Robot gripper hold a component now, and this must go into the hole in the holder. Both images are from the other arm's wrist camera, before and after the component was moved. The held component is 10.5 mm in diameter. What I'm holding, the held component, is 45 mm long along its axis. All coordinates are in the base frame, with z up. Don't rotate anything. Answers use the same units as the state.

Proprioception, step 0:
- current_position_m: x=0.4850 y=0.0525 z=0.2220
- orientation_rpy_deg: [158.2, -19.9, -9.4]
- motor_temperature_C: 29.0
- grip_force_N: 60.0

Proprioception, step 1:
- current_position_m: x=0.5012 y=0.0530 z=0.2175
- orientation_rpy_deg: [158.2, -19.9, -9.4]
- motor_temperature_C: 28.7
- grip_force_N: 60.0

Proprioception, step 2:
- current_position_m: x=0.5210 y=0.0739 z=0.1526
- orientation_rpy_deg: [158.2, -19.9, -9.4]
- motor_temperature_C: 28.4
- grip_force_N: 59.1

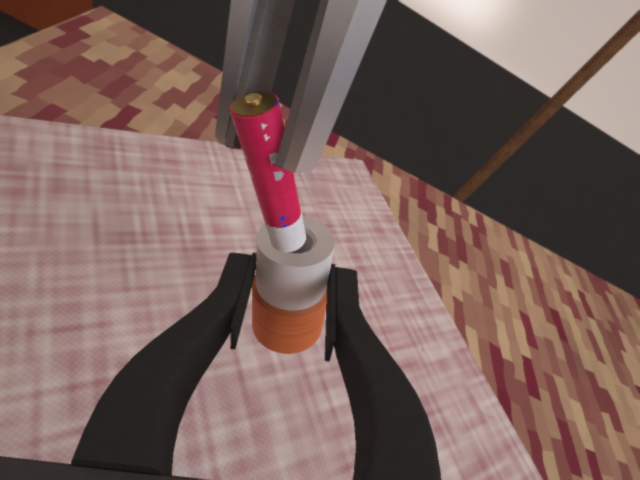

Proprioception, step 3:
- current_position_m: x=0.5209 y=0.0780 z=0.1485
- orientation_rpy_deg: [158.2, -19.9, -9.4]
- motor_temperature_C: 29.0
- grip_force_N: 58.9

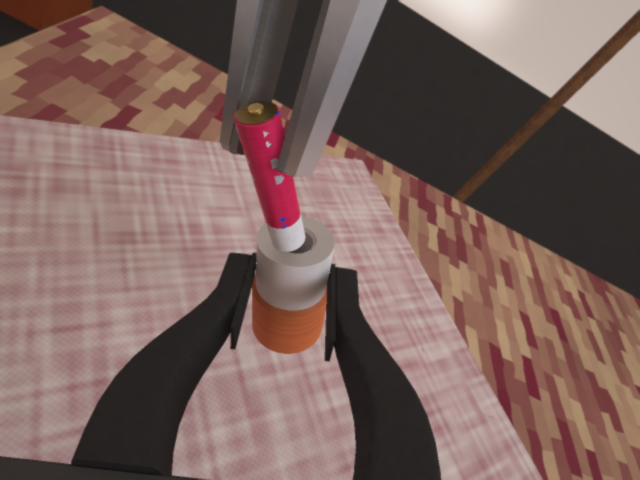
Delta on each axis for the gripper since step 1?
x=0.0197 y=0.0250 z=-0.0690
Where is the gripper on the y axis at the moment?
0.0780
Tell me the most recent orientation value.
[158.2, -19.9, -9.4]
